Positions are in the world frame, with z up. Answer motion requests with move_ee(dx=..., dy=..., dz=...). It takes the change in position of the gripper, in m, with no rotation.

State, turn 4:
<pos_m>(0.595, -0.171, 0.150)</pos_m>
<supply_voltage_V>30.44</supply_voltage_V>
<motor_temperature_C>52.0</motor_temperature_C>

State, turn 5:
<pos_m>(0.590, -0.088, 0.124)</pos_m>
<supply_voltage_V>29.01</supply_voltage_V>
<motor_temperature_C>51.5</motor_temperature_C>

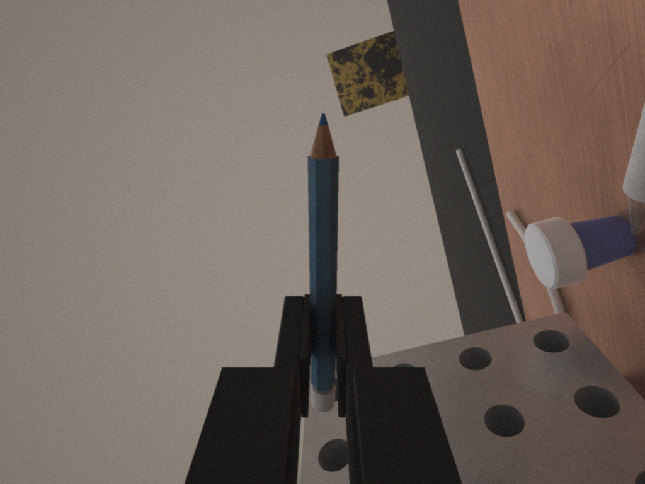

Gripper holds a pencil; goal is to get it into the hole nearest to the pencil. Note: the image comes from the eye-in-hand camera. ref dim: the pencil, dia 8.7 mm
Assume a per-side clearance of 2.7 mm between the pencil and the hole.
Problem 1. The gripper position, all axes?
(0.590, -0.088, 0.124)
